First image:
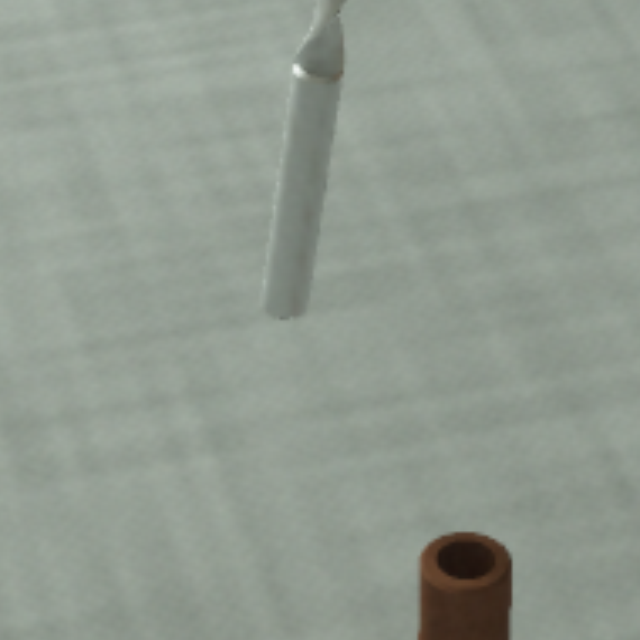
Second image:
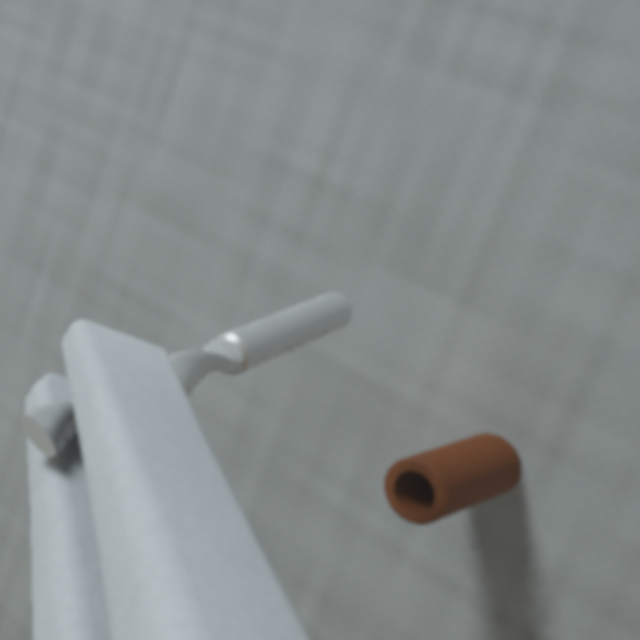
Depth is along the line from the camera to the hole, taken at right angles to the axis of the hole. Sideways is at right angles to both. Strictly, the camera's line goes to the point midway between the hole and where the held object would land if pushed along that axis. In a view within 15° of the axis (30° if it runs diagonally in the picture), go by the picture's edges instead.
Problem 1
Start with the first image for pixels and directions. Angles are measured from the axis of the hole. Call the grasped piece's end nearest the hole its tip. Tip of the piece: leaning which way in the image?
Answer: Left
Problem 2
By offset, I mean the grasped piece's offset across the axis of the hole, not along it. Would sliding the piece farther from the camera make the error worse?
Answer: Yes
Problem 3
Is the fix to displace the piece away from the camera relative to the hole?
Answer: No
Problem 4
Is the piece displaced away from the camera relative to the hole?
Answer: Yes
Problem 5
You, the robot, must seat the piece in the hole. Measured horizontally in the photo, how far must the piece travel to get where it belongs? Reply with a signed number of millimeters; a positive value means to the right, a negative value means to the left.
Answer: +16.9 mm
